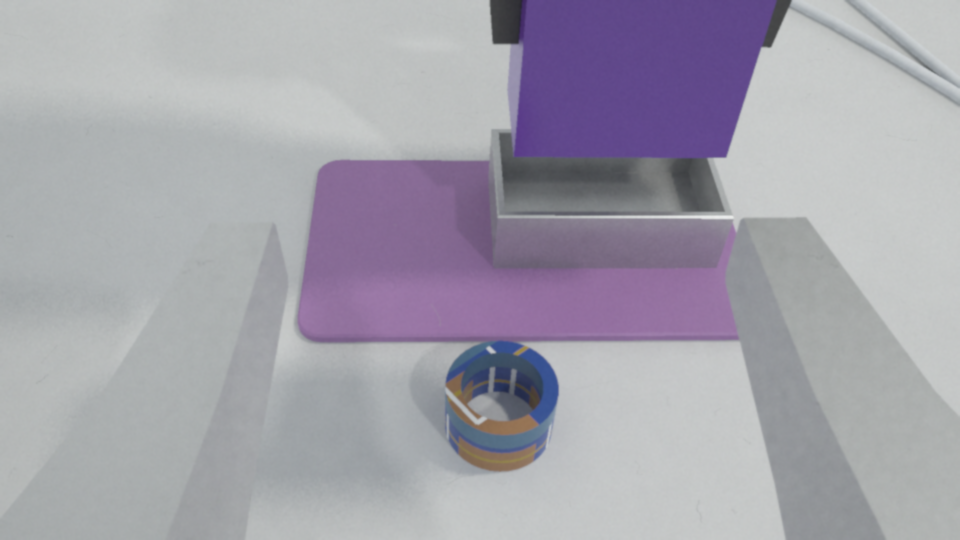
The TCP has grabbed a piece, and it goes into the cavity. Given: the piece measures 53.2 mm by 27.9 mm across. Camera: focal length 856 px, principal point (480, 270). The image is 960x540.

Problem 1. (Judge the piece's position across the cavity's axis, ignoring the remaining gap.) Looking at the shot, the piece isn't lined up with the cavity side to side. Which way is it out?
Left
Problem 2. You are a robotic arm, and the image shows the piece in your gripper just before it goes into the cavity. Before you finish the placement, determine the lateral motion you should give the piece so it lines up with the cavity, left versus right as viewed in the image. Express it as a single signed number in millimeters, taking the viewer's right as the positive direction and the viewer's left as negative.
+0.9 mm
